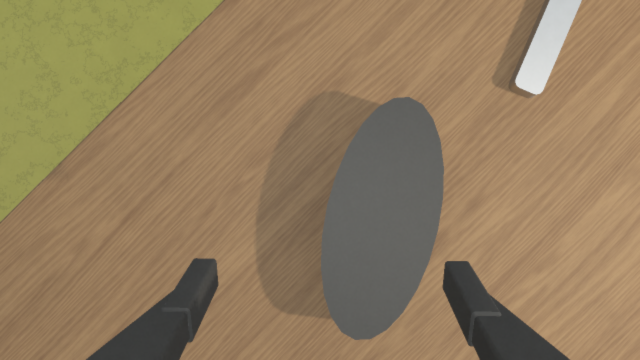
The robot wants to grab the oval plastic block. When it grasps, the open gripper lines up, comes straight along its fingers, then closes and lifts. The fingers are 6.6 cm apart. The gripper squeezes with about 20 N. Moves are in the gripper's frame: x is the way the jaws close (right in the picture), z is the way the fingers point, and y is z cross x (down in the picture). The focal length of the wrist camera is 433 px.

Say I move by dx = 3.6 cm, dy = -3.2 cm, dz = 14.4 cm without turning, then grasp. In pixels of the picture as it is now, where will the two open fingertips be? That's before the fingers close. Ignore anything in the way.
(335, 100) and (448, 100)

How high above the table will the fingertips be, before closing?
2.8 cm

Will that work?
No.
